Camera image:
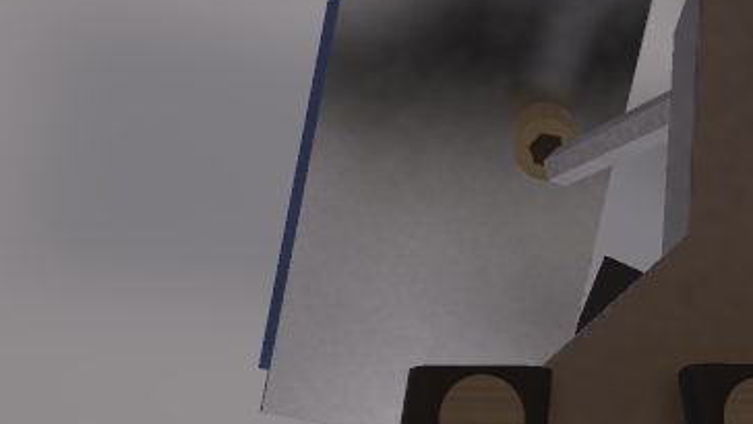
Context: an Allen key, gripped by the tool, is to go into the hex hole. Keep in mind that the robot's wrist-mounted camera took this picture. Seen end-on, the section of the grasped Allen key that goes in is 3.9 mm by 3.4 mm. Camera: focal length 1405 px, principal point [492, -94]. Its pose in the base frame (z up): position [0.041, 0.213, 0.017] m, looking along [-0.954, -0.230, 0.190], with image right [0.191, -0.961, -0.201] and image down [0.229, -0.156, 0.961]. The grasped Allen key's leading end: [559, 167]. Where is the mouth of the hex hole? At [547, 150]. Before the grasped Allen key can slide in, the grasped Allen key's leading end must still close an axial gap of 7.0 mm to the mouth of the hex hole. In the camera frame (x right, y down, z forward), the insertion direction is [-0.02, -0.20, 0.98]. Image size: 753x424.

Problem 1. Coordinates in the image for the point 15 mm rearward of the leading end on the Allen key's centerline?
[615, 141]
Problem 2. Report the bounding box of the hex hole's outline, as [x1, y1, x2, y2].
[529, 133, 565, 166]
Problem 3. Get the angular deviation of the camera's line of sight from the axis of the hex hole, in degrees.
21°
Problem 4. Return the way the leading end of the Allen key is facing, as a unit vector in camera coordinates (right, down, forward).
[-0.31, 0.33, 0.89]
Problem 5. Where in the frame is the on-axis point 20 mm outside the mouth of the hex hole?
[558, 227]
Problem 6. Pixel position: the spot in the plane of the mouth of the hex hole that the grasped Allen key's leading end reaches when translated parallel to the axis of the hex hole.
[555, 143]
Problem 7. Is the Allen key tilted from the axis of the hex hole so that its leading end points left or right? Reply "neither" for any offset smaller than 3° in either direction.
left
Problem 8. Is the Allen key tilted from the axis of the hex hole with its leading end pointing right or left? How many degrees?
left, 22°
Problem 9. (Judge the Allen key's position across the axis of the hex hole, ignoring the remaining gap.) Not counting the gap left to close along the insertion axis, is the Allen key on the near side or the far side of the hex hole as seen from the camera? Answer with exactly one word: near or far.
near
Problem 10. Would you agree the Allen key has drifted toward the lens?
Yes
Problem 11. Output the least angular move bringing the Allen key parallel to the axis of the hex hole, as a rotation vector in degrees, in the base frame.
[6, -33, 11]
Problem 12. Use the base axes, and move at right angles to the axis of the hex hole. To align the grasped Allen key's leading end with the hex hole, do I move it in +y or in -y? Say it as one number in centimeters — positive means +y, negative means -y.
0.1
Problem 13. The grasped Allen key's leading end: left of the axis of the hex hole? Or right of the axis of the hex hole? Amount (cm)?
right, 0.1 cm
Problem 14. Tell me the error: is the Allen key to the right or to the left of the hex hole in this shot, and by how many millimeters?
To the right, 1 millimeter
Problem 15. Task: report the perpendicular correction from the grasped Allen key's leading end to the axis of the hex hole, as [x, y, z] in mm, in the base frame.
[-0.1, 0.7, 1.0]
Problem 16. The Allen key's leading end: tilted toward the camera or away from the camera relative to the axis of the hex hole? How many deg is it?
away, 29°
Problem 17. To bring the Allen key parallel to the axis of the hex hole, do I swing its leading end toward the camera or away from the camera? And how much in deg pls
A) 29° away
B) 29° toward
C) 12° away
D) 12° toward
B
